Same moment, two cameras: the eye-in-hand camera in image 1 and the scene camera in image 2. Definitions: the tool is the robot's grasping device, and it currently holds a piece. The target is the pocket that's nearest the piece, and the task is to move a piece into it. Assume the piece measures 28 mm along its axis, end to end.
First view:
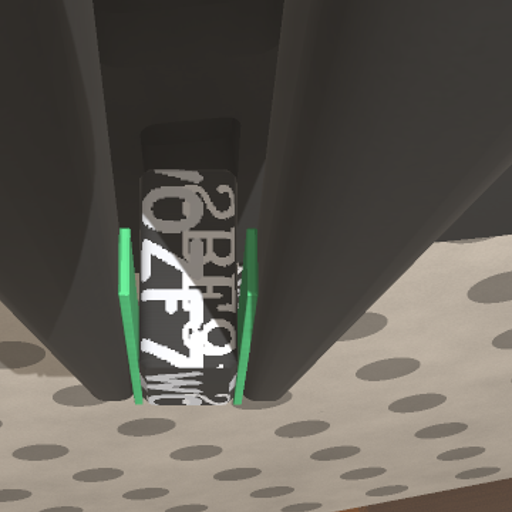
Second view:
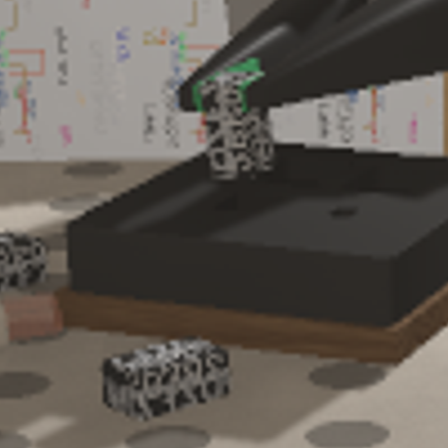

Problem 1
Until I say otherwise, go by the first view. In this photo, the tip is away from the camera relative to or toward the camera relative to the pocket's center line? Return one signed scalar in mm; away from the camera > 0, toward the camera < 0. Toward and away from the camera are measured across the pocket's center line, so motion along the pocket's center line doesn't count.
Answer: -3
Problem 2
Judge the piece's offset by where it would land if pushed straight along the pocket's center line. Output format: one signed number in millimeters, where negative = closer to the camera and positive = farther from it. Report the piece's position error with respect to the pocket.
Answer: -3
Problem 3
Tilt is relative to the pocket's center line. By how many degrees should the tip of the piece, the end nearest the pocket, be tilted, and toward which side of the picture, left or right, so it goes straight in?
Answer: 6.1° to the left
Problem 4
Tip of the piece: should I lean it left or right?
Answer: Left.
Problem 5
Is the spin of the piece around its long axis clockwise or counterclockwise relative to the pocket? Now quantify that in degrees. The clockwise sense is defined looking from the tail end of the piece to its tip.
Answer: Clockwise, 0.7 degrees
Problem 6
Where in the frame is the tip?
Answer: (188, 197)
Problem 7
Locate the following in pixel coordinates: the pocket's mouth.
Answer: (190, 156)
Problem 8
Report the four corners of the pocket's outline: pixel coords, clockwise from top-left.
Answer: (139, 125), (241, 115), (237, 184), (145, 193)
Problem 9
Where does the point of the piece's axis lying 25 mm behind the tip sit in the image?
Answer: (188, 367)
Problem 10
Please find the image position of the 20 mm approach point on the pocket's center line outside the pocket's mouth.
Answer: (206, 285)
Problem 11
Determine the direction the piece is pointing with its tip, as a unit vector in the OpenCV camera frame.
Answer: [0.00, -0.98, 0.19]
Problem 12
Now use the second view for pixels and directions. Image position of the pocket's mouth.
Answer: (245, 202)
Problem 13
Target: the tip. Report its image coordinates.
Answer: (244, 173)
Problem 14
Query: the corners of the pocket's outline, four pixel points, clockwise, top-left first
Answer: (208, 208), (237, 192), (281, 196), (254, 213)
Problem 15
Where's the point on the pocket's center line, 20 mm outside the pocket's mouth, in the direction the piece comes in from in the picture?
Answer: (242, 134)
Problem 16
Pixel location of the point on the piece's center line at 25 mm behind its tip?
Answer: (232, 86)
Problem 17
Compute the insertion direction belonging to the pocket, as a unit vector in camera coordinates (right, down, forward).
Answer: [-0.02, 0.95, 0.31]
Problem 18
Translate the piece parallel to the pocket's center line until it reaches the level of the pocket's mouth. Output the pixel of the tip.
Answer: (245, 199)
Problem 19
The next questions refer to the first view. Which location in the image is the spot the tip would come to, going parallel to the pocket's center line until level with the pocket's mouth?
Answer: (182, 147)
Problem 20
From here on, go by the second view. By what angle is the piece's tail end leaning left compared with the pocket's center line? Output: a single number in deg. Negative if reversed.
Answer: 5.4
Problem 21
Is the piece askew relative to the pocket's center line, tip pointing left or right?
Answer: Right
